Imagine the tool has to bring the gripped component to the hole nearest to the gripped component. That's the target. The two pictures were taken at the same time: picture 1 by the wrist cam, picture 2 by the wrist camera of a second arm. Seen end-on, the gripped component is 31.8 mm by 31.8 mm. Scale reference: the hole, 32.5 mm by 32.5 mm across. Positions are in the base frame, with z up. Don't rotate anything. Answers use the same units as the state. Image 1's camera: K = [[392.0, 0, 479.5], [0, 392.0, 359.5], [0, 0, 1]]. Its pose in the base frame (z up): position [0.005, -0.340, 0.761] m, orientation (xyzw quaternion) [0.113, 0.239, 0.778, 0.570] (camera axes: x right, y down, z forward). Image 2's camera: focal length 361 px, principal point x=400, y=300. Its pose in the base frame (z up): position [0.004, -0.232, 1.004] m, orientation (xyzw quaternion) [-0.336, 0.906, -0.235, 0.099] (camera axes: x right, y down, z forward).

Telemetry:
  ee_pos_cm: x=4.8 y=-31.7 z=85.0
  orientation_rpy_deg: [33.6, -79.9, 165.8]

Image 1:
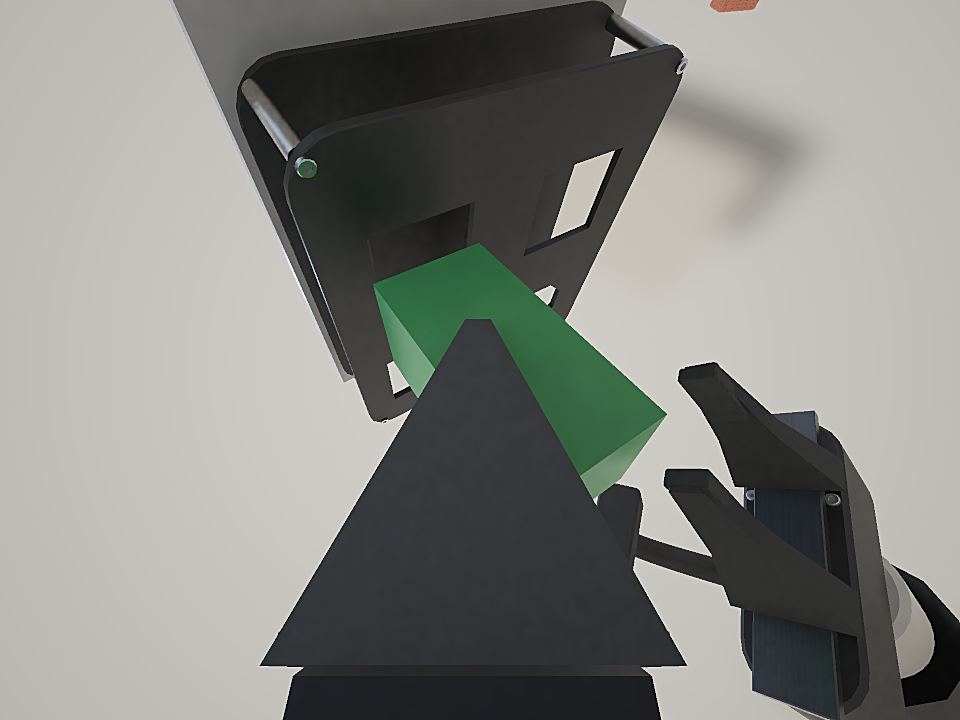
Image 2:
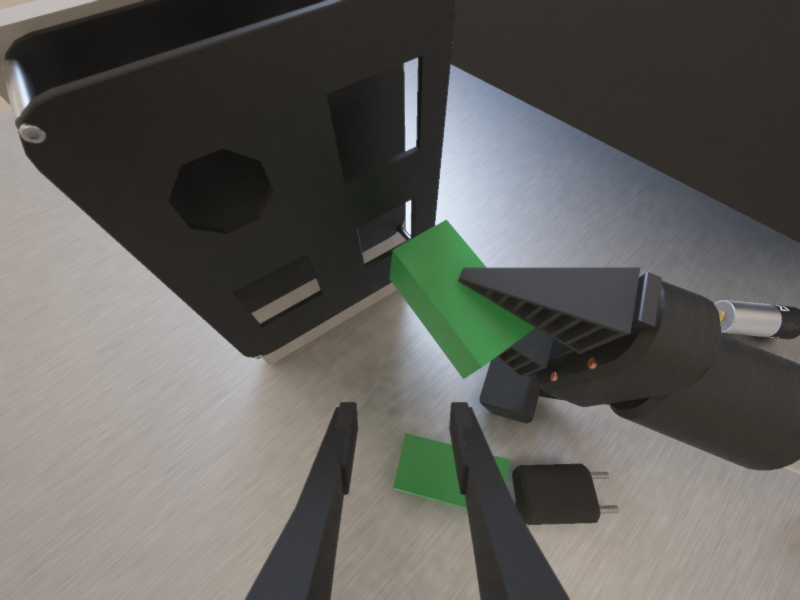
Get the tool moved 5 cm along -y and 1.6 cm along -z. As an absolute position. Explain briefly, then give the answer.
Now at x=4.8 y=-31.7 z=85.0
Move by x=0.0 y=-5.0 z=-1.6
x: 4.8 + 0.0 = 4.8
y: -31.7 - 5.0 = -36.7
z: 85.0 - 1.6 = 83.4
=> x=4.8 y=-36.7 z=83.4
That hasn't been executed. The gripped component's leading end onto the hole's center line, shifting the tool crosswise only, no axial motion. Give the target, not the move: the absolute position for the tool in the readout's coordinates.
x=5.0 y=-31.1 z=85.0
